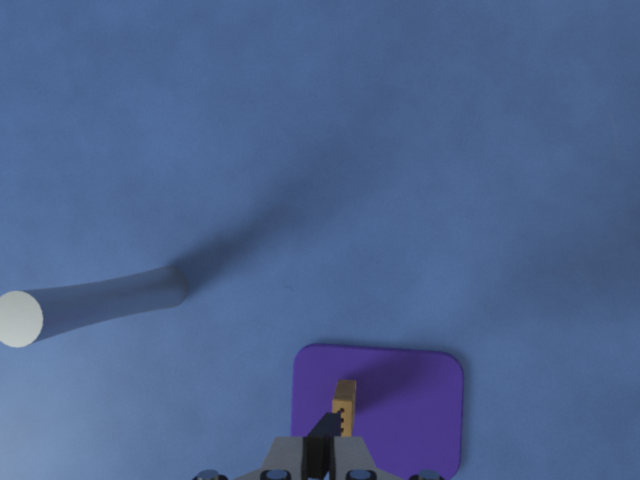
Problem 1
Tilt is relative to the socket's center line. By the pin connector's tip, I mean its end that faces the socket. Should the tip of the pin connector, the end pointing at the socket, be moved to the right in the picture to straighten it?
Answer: No

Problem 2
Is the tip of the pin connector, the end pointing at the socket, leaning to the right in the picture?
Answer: Yes

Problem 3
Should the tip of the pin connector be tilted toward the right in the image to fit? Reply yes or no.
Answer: no

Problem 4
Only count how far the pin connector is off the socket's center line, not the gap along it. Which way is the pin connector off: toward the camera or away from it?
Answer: Toward the camera, 4.4 mm.

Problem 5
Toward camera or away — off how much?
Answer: 4.4 mm toward the camera.
